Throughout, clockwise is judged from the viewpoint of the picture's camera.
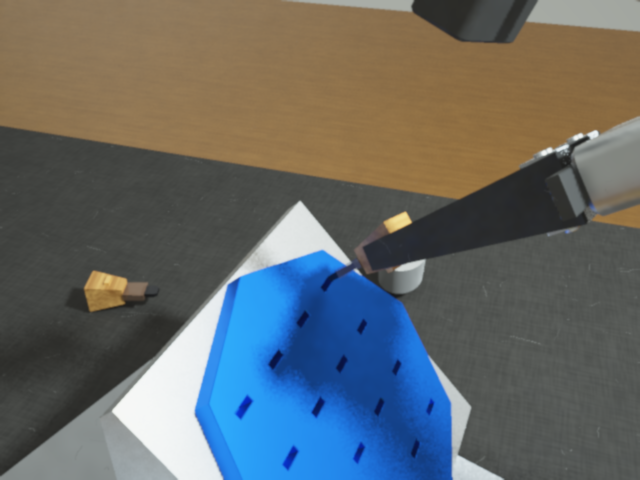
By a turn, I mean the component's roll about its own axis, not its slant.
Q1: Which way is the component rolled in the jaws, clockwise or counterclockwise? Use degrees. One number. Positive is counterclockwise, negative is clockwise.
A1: 0
